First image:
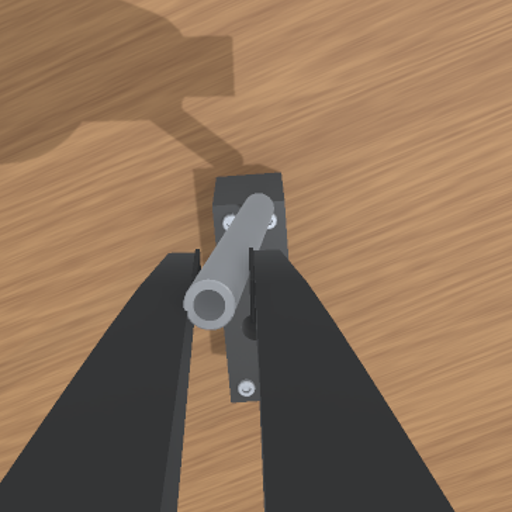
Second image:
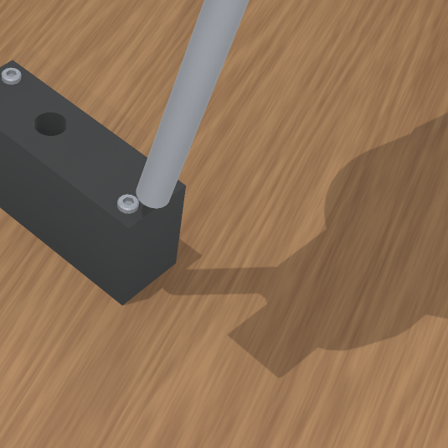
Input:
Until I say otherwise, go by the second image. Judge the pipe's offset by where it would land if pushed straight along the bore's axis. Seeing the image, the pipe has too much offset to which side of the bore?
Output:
The right

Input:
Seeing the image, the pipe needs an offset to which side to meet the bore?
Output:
The left

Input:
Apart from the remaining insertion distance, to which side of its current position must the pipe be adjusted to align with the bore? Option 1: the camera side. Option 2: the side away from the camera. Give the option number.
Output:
2

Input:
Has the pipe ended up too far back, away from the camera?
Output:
No

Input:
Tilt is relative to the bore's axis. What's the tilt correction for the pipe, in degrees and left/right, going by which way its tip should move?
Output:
9.6° right

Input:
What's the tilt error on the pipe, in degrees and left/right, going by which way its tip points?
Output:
9.6° left

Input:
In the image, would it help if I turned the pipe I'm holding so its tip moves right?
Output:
Yes

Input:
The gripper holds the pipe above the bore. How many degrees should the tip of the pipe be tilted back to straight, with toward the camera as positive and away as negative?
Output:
+3.3°

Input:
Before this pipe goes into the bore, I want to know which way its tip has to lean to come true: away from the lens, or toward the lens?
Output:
Toward the lens

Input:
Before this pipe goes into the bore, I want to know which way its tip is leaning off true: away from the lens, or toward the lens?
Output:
Away from the lens
